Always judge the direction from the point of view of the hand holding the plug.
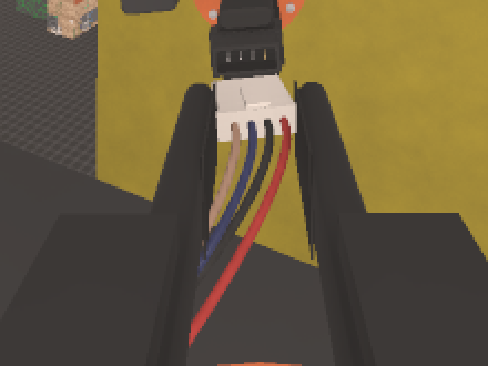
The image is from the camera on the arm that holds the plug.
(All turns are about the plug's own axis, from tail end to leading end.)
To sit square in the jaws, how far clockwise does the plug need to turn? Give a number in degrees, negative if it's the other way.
2
